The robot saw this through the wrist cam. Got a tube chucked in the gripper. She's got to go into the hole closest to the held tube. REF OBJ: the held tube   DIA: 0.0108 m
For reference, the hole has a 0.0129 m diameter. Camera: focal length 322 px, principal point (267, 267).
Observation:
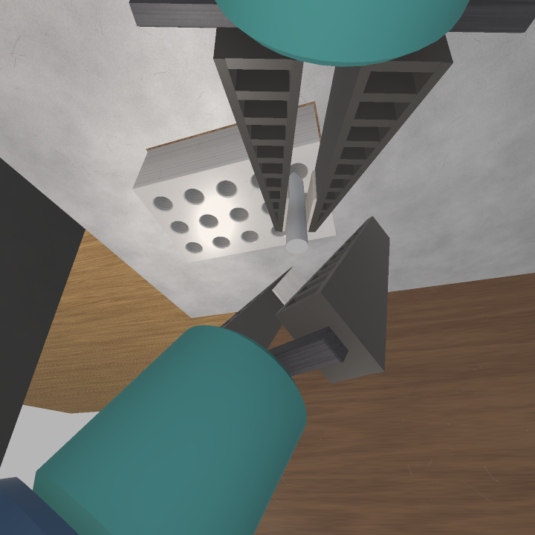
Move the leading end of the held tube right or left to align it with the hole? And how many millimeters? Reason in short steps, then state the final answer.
Tip at (293, 174), hole at (297, 172)
Gap along the axis ≈ 7.6 mm
Pushed straight in, it lands at (293, 166)
Its miss has a component of 4.0 px left
Scale that way ≈ 1.62 px/mm
Offset = 4.0 / 1.62 = 2.5 mm
=> 2.5 mm right
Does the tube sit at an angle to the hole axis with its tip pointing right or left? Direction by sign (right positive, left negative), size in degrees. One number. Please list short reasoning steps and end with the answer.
Tip at (293, 174)
50 mm back along its center line: (296, 233)
If it were straight, that would be at (297, 234)
The difference has a component of 1.1 px left
At about 1.99 px/mm, that's 1.1 / 1.99 = 0.6 mm
Its back end leans asin(0.6 / 50) = 1° that way, so its tip points right
=> 1
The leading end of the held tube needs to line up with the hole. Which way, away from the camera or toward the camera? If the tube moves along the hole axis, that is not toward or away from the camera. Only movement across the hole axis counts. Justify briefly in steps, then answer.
Tip at (293, 174), hole at (297, 172)
Gap along the axis ≈ 7.6 mm
Pushed straight in, it lands at (293, 166)
Its miss has a component of 6.7 px toward the camera
Scale that way ≈ 1.37 px/mm
Offset = 6.7 / 1.37 = 4.9 mm
=> away
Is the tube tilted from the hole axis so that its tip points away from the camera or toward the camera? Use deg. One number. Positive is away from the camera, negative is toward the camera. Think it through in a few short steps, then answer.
If it were straight, the tube would be seen about 36° from end-on
It's seen about 36° from end-on
Its back end leans 36 - 36 = 0°
=> 0
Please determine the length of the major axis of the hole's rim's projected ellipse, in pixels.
21
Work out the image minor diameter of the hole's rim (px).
17
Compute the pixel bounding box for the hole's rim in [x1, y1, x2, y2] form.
[287, 163, 308, 181]
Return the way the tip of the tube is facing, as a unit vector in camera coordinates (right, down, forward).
[0.02, -0.78, 0.62]
